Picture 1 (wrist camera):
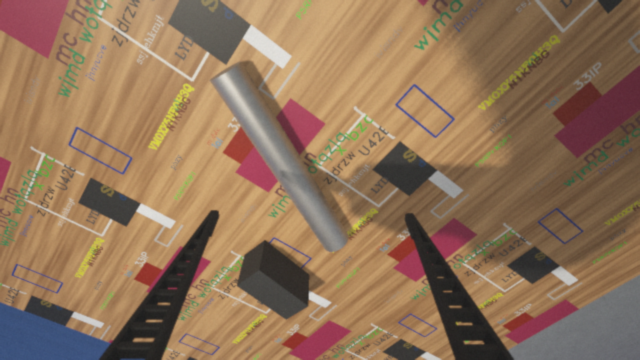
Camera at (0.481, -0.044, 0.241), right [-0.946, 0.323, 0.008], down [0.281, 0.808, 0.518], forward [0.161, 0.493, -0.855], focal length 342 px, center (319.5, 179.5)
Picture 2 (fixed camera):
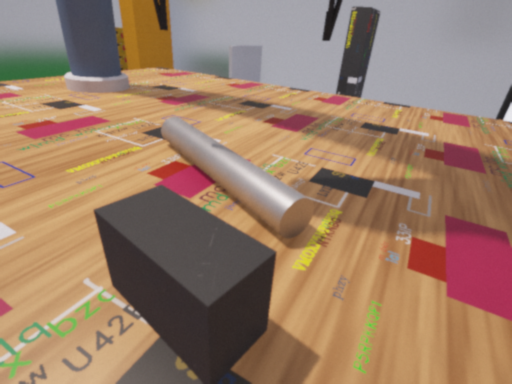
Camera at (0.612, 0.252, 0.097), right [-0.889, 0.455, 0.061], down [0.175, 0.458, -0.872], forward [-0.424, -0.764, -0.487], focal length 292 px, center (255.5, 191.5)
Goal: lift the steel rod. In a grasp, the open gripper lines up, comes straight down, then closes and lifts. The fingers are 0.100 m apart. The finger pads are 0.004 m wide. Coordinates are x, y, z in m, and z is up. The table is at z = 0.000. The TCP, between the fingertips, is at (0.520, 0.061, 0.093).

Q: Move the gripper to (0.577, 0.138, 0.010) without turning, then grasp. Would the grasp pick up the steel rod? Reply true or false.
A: false
